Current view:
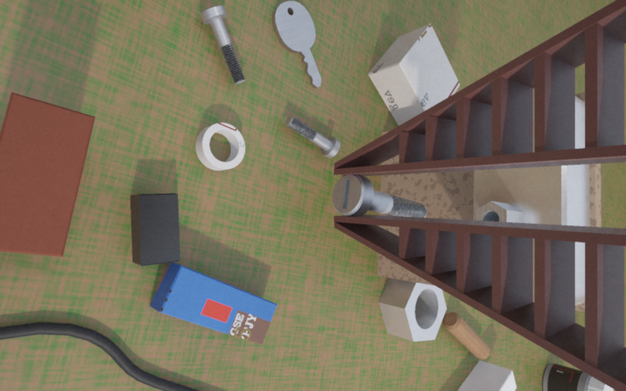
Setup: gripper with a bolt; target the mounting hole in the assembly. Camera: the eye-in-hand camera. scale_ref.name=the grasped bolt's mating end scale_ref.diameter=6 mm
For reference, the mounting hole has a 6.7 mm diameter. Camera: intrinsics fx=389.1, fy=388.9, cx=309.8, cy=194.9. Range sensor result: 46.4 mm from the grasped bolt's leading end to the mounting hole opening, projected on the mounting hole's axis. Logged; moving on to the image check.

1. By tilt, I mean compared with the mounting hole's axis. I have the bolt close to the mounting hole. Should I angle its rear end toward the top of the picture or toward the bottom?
Bottom
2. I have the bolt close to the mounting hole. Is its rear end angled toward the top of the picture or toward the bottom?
Top
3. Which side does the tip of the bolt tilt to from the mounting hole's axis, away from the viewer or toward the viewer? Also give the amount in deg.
Away, 1.4 degrees
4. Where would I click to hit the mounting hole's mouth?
(490, 219)
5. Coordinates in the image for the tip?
(419, 212)
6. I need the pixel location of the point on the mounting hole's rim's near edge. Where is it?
(499, 219)
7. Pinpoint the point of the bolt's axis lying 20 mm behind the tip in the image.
(378, 202)
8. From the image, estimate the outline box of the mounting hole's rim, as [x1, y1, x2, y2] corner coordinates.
[482, 210, 499, 227]
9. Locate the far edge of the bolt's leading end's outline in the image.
(411, 211)
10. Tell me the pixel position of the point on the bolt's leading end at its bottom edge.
(417, 221)
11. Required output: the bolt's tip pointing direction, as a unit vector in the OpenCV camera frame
[0.75, 0.18, 0.64]
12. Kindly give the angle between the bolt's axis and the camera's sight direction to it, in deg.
34.5 degrees
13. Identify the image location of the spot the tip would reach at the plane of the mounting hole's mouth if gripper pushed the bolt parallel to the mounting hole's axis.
(491, 219)
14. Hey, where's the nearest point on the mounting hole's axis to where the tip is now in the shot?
(418, 212)
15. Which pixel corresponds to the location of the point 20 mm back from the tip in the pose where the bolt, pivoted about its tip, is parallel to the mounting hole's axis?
(376, 208)
